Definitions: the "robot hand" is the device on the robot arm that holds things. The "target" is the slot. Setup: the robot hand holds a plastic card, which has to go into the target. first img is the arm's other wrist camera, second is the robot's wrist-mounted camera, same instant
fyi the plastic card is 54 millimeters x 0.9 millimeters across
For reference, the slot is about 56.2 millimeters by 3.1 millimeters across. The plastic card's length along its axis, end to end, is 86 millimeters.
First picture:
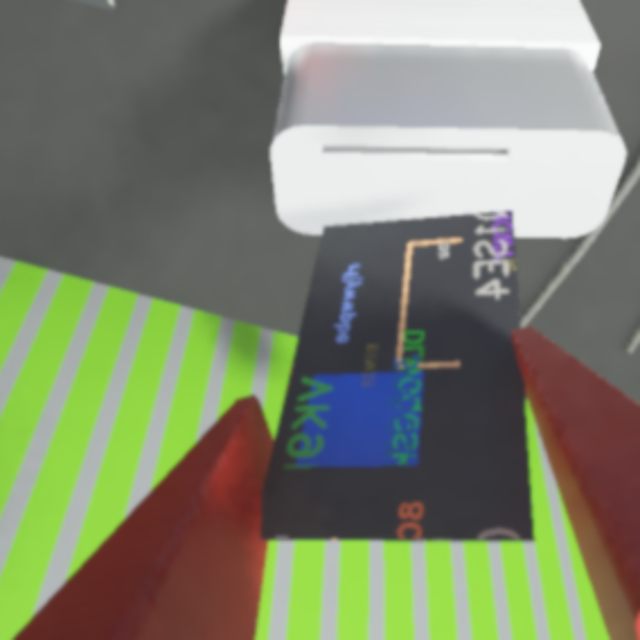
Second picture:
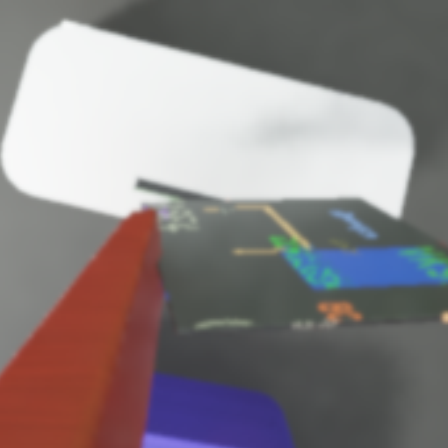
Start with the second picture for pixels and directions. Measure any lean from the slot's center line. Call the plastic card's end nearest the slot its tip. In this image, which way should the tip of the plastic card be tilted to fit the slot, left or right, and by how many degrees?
Right, 5.7 degrees
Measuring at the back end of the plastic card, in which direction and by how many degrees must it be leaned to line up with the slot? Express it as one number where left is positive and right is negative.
+5.7°
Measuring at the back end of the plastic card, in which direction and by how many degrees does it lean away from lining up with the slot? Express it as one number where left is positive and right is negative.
-5.7°
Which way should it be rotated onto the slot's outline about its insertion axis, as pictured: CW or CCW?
CW
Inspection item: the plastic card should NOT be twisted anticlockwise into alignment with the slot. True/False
True
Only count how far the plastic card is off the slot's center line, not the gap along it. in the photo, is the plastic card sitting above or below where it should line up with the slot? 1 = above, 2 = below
1
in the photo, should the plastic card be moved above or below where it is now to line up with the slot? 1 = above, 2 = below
2
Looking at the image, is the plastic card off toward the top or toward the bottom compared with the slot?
It's off toward the top of the image.
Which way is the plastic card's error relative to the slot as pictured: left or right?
Right
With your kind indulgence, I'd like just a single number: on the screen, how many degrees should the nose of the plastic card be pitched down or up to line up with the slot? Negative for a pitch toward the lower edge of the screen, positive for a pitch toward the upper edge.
-1.7°
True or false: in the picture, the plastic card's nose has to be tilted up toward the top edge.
False
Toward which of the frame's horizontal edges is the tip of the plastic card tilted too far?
Toward the top edge
